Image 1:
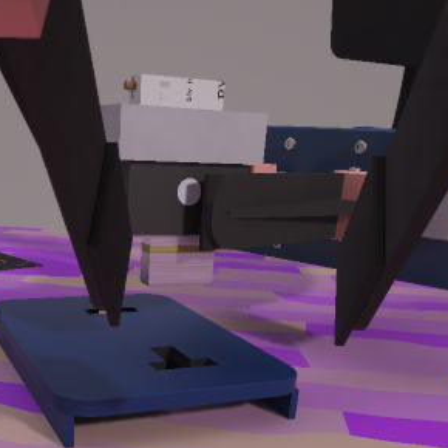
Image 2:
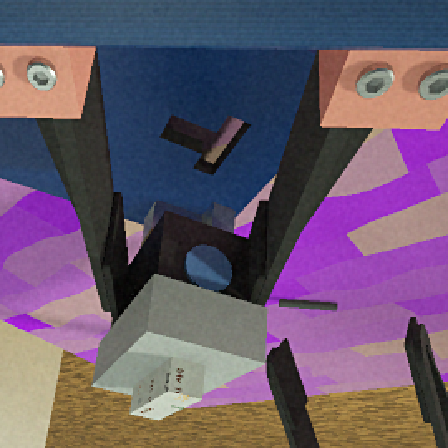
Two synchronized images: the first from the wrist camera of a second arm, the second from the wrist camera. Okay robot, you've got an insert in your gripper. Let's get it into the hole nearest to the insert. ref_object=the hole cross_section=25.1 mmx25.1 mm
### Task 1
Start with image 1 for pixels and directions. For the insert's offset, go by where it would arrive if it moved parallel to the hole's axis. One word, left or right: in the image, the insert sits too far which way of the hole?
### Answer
left
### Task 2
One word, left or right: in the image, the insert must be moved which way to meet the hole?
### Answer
right
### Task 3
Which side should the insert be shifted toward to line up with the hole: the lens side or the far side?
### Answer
the far side
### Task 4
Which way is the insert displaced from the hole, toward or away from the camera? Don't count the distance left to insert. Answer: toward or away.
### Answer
toward
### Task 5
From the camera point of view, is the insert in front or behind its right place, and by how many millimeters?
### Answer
In front, 1.9 mm
